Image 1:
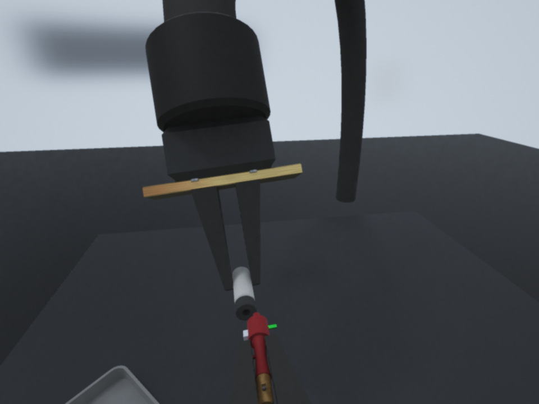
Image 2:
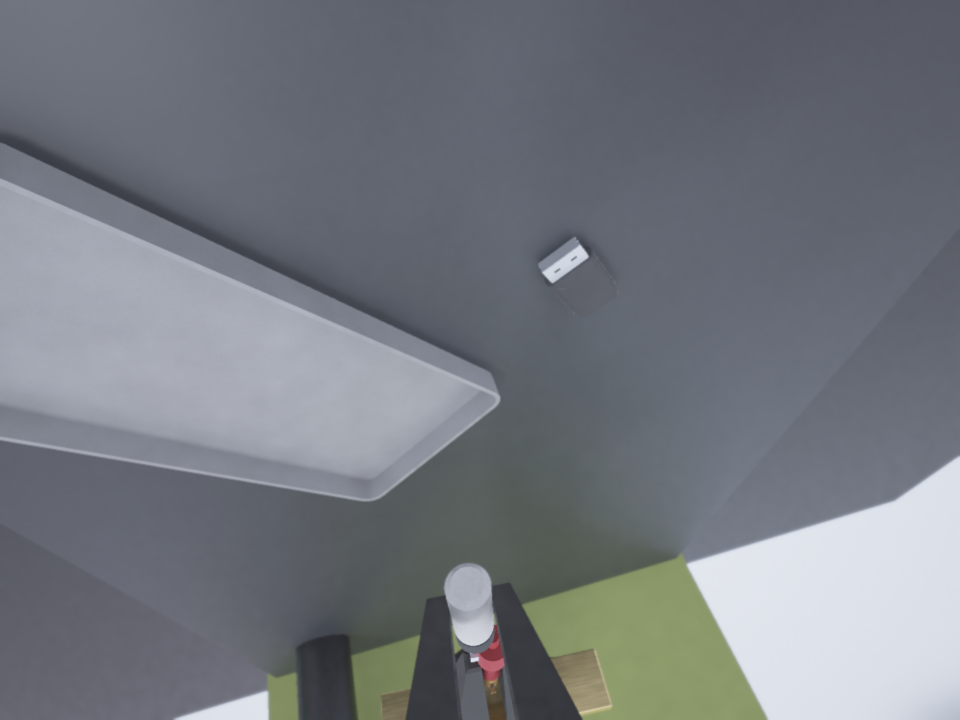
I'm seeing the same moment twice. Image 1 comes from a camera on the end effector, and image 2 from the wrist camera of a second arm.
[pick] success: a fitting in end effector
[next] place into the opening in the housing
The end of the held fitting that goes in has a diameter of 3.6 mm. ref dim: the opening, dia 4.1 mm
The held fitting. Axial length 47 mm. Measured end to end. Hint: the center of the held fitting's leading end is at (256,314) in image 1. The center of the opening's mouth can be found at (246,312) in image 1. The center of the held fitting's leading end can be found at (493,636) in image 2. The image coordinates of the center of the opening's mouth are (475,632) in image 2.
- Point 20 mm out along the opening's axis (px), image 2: (478,652)
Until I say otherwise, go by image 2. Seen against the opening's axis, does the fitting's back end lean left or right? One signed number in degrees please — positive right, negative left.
-2.7
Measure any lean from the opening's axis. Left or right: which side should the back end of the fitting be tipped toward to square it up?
Right
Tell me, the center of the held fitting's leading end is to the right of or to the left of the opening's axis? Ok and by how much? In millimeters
5.1 mm right
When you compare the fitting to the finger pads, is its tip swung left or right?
Right
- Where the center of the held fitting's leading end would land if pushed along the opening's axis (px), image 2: (492,632)
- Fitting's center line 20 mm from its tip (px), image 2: (491,656)
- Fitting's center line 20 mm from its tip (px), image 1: (259,346)
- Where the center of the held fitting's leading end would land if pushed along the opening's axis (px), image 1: (255,309)
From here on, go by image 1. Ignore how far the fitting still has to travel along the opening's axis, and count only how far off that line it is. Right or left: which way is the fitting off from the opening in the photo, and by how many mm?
Right, 5.1 mm
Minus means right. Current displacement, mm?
-5.1 mm
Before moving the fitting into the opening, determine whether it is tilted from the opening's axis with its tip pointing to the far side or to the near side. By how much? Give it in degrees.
0.0°
